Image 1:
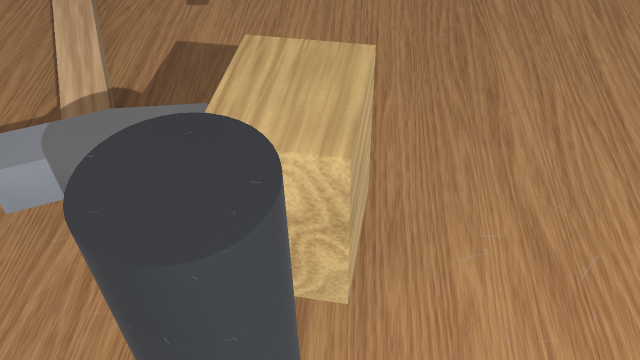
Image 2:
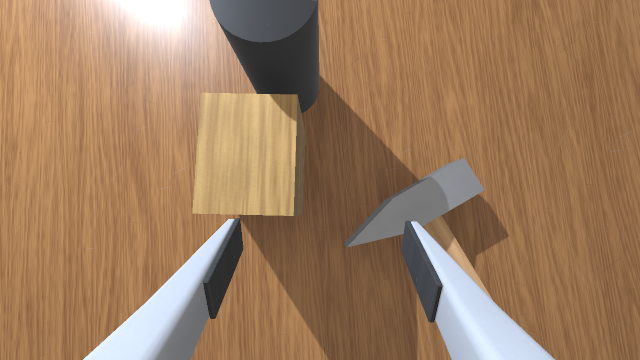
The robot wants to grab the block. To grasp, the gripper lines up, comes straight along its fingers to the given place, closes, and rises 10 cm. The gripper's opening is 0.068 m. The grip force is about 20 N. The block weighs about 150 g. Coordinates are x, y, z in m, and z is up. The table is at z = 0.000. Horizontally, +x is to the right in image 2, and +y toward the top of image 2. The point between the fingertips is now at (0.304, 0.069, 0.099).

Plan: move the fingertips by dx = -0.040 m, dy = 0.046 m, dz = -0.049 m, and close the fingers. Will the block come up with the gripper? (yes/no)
yes
